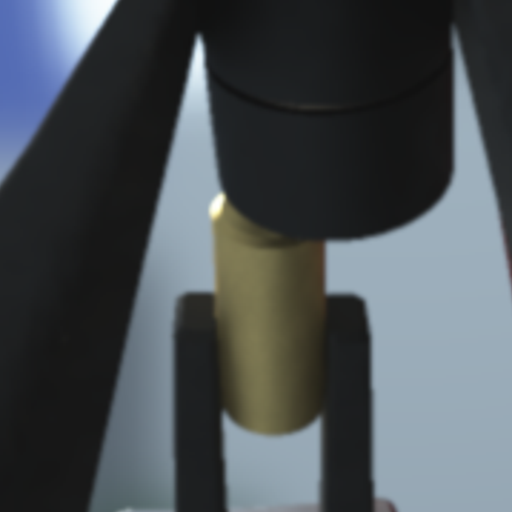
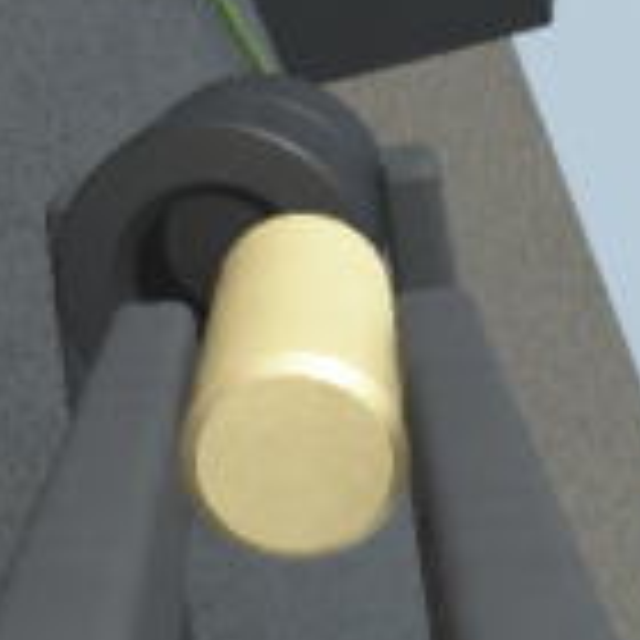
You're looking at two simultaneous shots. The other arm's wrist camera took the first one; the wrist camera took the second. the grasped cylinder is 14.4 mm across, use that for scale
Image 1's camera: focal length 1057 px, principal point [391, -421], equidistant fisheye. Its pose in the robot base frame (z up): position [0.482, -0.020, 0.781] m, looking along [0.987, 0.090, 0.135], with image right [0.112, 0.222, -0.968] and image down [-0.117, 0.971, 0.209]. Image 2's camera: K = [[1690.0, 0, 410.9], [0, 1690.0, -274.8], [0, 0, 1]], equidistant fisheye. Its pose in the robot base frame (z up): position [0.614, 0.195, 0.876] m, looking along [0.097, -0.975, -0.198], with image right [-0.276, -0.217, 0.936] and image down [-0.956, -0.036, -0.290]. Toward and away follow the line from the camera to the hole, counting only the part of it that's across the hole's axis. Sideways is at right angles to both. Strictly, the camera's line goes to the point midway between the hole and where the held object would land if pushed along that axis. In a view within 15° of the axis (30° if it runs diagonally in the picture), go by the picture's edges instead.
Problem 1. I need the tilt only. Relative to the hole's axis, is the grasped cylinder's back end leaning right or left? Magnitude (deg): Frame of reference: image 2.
Right, 5°
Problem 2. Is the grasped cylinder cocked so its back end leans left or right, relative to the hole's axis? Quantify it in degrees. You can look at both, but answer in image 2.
Right, 5°
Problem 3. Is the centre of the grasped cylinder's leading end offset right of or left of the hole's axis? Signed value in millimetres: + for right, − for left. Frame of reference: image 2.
7.5
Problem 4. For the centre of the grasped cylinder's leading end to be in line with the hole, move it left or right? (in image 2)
Left
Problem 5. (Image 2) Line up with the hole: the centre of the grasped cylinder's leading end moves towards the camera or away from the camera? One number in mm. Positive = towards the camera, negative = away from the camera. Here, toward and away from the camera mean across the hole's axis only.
-4.3
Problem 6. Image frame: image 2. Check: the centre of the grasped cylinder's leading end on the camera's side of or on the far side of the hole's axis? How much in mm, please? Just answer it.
Camera's side, 4.3 mm
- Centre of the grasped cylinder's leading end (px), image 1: [269, 207]
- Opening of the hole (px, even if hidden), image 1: [336, 168]
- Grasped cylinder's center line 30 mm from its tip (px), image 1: [272, 366]
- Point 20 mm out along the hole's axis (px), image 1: [344, 280]
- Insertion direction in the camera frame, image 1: [-0.03, -0.99, -0.11]
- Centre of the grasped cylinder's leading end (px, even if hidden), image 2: [303, 293]
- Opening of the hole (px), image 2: [212, 280]
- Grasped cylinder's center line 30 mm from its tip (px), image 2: [296, 416]
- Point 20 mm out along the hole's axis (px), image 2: [174, 339]
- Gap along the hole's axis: 5.9 mm
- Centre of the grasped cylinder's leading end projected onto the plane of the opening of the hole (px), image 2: [309, 277]
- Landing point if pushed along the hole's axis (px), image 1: [265, 172]
